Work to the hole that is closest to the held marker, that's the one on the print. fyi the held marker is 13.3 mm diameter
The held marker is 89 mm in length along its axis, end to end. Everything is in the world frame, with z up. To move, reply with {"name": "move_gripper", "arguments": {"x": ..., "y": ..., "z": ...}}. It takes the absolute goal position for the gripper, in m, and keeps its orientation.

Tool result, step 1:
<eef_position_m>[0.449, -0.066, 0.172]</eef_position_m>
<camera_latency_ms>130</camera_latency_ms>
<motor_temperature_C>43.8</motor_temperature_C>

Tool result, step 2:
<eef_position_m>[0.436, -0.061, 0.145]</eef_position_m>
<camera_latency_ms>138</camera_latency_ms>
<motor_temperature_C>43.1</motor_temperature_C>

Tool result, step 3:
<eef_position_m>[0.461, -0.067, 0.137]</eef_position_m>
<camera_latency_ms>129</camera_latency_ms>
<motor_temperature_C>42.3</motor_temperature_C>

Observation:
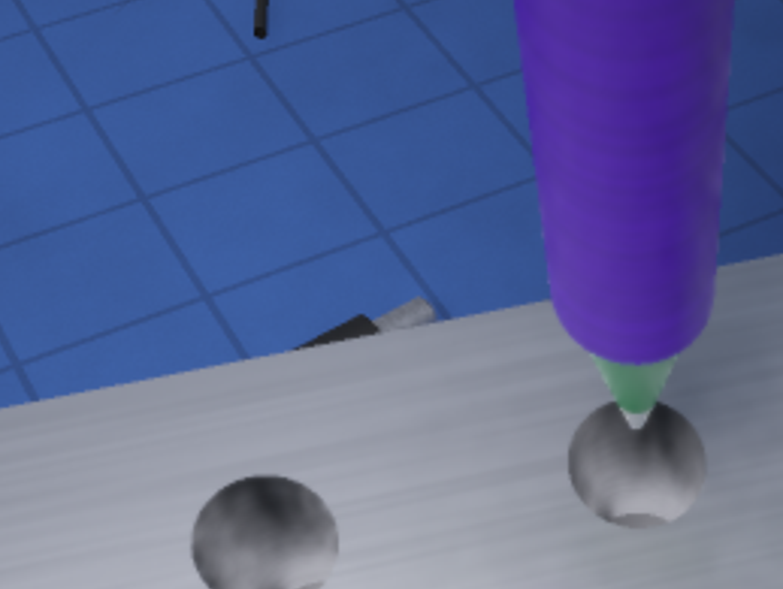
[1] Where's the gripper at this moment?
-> [0.461, -0.067, 0.137]

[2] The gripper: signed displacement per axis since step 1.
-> [0.012, -0.001, -0.035]
